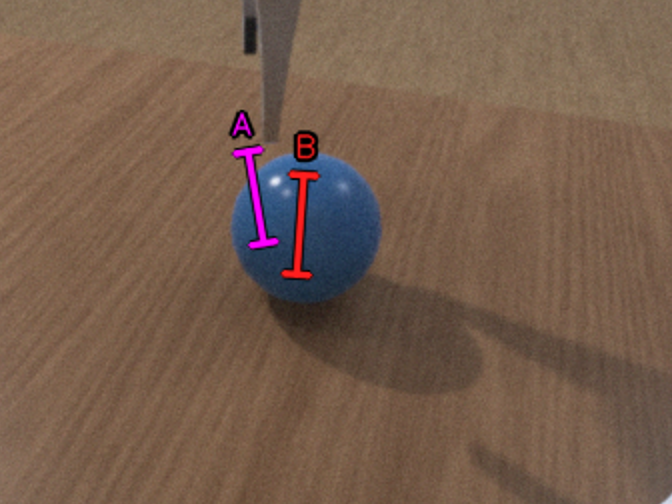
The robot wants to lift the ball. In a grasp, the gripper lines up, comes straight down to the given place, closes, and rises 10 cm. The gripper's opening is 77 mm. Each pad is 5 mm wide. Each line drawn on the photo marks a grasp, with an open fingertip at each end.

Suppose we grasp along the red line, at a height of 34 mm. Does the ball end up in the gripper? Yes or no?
Yes
